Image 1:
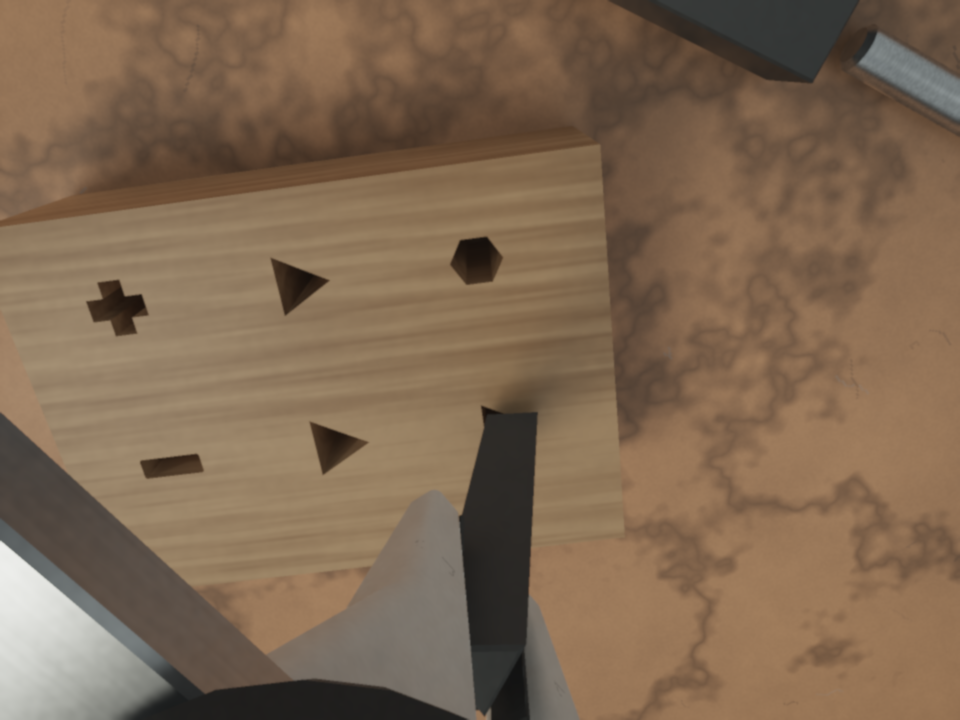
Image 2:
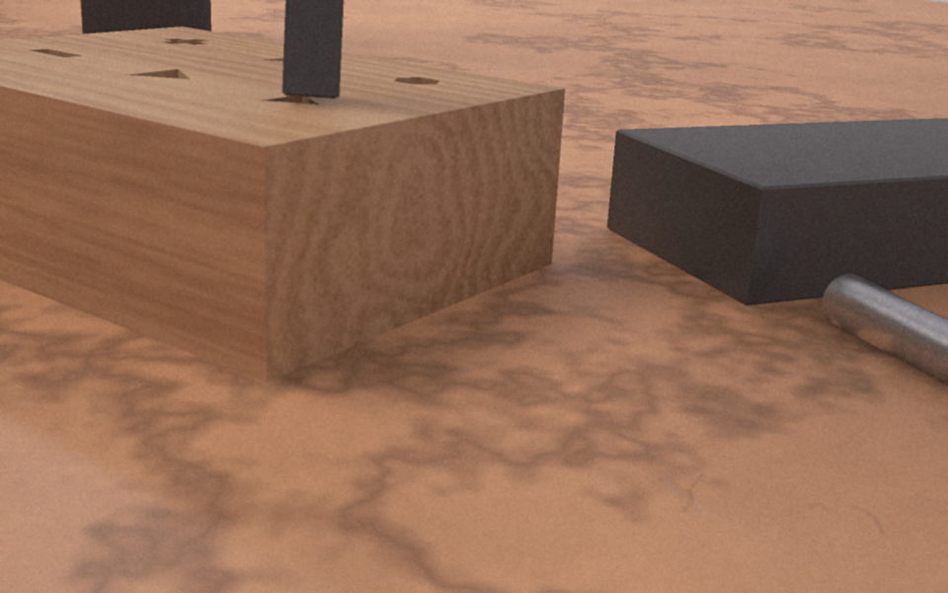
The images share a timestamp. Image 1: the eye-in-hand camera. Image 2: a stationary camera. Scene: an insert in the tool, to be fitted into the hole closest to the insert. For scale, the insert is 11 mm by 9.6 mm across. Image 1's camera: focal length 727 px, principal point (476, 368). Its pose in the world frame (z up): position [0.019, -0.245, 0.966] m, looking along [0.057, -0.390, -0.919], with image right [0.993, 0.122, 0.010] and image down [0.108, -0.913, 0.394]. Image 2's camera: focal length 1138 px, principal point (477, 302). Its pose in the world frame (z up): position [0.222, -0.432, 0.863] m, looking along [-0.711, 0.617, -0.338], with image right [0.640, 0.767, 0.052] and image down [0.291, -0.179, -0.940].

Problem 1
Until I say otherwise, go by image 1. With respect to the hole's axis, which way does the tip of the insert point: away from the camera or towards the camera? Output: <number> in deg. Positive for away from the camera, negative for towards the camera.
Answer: 8
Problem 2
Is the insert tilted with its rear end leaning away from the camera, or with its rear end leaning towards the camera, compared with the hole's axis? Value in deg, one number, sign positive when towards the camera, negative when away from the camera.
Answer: 8
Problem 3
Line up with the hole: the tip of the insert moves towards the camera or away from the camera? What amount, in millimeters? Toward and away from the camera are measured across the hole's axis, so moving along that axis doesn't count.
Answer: away, 0.2 mm
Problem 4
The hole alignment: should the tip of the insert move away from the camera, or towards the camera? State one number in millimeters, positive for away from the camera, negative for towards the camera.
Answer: 0.2
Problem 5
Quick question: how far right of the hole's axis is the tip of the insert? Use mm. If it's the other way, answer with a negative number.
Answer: 3.2
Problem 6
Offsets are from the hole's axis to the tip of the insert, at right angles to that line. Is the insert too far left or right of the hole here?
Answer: right
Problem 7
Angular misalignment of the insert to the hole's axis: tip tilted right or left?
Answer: right
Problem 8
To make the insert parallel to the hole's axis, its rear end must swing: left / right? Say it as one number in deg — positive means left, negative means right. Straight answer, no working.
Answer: -5
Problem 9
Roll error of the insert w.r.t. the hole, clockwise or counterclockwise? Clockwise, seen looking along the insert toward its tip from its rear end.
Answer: counterclockwise
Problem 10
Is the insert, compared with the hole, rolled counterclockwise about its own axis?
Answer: yes
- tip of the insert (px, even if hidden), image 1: (513, 426)
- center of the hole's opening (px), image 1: (498, 426)
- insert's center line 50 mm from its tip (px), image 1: (498, 538)
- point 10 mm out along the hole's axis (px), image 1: (500, 448)
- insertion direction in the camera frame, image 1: [-0.01, -0.39, 0.92]
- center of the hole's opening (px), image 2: (293, 99)
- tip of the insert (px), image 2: (306, 96)
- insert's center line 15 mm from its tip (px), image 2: (309, 15)
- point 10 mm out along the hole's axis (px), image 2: (293, 46)
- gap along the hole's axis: 1.0 mm
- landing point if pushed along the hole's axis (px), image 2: (306, 102)
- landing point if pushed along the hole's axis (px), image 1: (513, 424)
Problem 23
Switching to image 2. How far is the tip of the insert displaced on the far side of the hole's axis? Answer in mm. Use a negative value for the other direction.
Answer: -2.2
